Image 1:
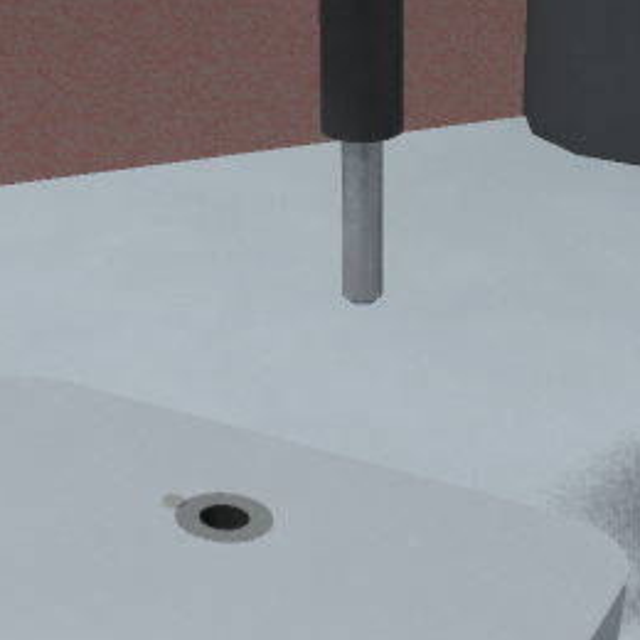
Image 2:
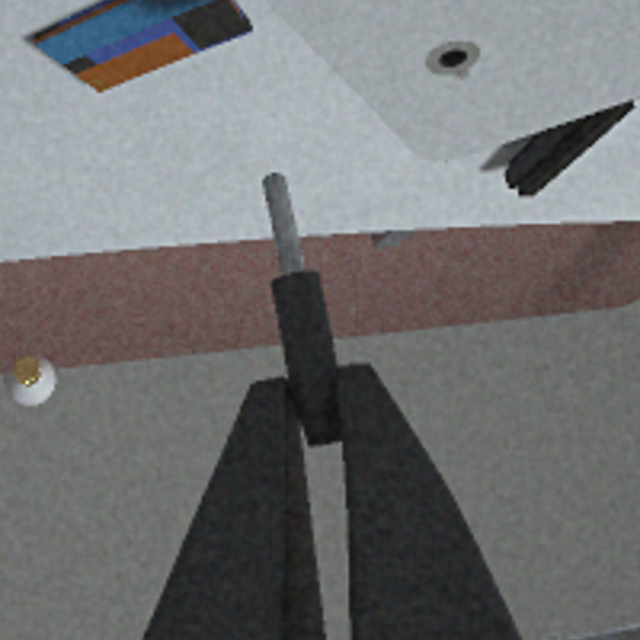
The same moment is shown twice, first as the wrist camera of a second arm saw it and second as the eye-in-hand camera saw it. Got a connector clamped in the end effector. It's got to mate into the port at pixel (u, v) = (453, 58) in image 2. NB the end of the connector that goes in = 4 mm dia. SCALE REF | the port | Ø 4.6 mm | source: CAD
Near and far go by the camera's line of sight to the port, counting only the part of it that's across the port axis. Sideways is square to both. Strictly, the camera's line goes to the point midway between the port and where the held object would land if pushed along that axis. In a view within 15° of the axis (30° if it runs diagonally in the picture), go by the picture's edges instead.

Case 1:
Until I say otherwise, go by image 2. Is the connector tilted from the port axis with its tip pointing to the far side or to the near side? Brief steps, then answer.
If it were straight, the connector would be seen about 62° from end-on
It's seen about 67° from end-on
Its rear end leans 67 - 62 = 5° to the far side, so its tip points to the near side
So: Near side
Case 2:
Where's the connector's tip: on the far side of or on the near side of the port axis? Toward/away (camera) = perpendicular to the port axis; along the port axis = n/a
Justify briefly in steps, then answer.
Image 2: tip at (273, 176), port at (453, 58)
Image 1: tip at (362, 299), port at (224, 517)
Let g be the gap along the axis, d the offset away from image 2's camera, and s the offset to the right in image 2
s ≈ -32.9 mm
In image 2 it looks 9.6 mm out along the axis: 0.83 g + 0.55 d + 0.09 s = 9.6
In image 1 it looks 12.0 mm across the axis (right is positive): -0.77 d - 0.64 s = 12.0
Solving: g = 7.3 mm, d = 11.8 mm
So: Far side
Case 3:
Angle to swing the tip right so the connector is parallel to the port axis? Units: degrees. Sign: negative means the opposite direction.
2
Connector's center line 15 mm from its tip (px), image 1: (361, 157)
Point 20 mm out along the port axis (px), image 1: (239, 318)
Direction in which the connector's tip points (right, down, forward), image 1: [-0.01, 0.90, 0.44]
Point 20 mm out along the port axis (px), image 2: (488, 171)
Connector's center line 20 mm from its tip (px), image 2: (297, 291)
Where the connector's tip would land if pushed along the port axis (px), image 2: (266, 139)
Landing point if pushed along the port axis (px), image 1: (355, 364)
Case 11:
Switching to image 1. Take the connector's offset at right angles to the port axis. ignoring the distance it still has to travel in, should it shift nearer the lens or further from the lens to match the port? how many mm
nearer the lens, 33.0 mm
